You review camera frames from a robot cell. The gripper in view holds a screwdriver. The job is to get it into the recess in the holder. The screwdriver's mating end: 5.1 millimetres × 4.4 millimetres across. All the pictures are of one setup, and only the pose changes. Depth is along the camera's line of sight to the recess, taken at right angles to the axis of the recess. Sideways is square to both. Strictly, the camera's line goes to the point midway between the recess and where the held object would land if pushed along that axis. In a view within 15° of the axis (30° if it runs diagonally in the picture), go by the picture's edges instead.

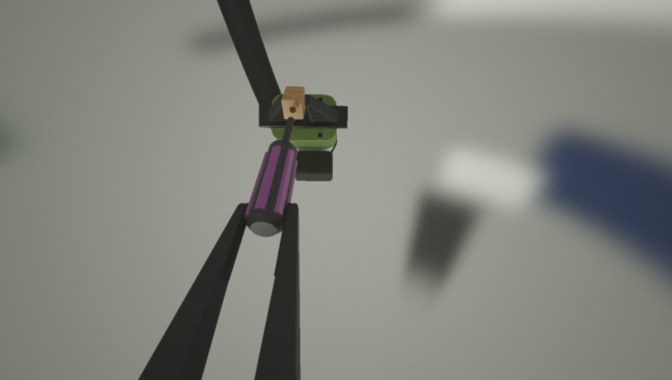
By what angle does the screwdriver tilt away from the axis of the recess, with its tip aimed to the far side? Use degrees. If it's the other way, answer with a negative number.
0
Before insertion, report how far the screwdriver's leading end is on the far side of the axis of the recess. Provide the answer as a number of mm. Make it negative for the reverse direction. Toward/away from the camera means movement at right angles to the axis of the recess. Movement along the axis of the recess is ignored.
2.7

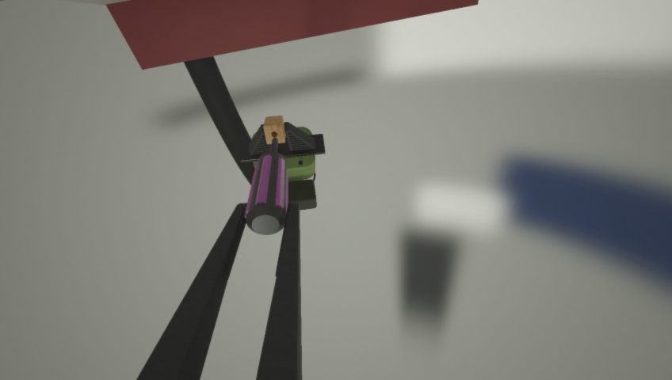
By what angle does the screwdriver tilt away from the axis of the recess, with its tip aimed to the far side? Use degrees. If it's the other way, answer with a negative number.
0

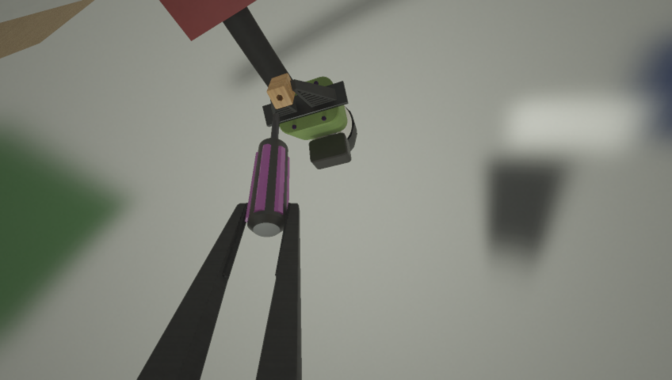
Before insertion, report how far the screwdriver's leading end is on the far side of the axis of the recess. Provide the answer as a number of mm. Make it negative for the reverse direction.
2.1

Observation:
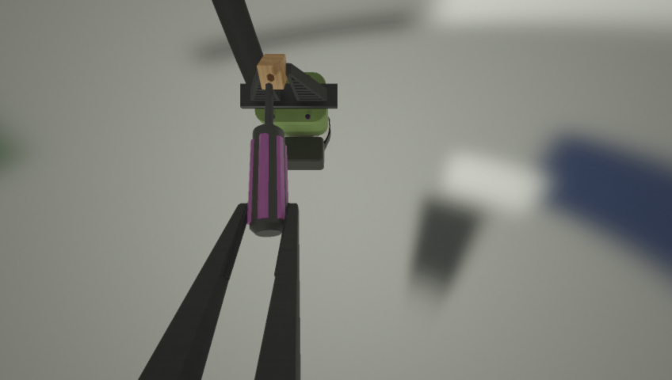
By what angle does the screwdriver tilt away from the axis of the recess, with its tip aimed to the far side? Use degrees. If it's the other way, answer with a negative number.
-13
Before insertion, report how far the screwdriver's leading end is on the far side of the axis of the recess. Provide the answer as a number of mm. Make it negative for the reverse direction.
1.2

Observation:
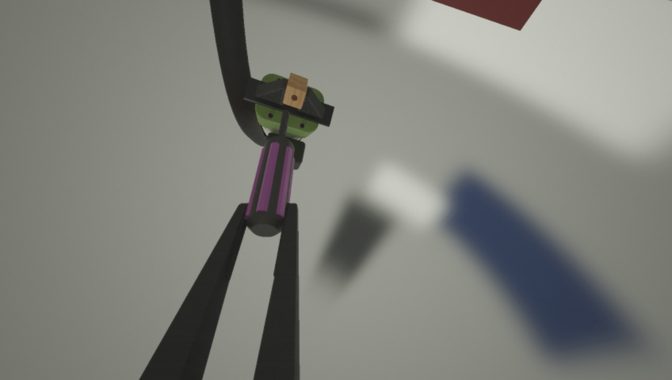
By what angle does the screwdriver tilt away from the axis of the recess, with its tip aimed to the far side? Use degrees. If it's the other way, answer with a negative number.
-2

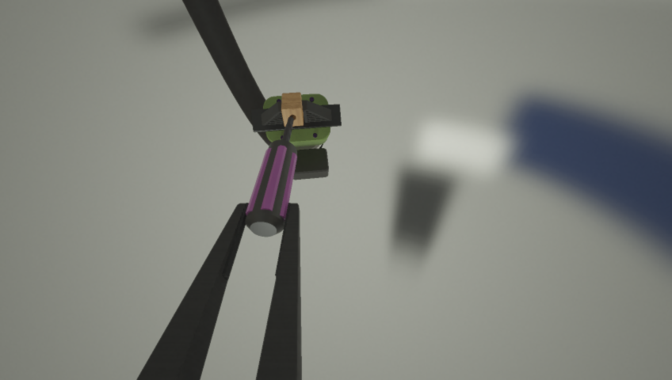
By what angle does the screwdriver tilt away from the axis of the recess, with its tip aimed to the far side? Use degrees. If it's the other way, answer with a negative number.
3
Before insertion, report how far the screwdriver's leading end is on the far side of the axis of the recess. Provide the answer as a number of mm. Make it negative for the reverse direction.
-3.4
